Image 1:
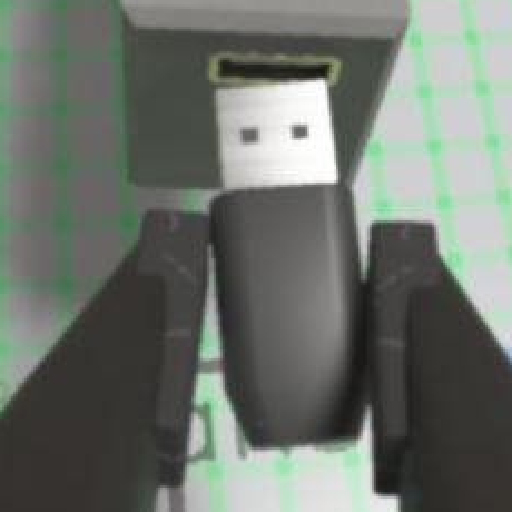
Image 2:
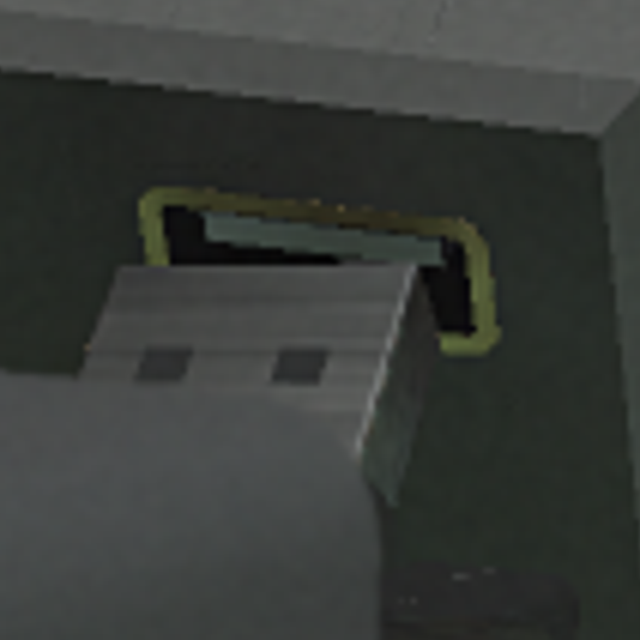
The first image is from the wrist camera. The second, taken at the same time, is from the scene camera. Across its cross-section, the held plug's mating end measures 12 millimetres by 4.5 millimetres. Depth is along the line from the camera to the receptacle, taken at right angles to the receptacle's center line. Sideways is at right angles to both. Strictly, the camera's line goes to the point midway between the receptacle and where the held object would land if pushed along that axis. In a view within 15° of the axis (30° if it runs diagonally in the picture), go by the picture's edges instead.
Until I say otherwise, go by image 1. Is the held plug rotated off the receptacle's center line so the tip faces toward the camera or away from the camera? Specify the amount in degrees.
toward, 7°
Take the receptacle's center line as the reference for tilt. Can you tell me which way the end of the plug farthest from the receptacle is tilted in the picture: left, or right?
Right
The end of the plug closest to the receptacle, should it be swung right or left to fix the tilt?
It should be swung right.
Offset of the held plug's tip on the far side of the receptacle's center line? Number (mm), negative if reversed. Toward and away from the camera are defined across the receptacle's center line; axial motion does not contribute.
-1
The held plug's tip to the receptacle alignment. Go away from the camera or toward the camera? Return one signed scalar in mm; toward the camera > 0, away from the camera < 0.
-1
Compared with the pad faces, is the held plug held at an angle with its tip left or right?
left
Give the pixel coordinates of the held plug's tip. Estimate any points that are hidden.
[269, 90]
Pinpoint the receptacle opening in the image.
[274, 70]
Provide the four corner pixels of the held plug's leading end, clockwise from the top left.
[213, 87], [326, 78], [324, 93], [215, 102]
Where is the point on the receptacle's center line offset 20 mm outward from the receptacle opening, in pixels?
[275, 241]
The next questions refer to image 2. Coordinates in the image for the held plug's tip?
[280, 302]
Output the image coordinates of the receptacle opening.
[318, 270]
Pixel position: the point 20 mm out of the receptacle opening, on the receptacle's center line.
[133, 601]
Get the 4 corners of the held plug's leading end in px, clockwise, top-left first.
[115, 261], [419, 259], [444, 343], [144, 344]
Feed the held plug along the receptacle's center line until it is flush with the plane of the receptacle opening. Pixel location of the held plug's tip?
[304, 259]
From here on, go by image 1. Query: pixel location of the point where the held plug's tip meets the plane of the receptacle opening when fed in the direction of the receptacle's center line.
[269, 68]
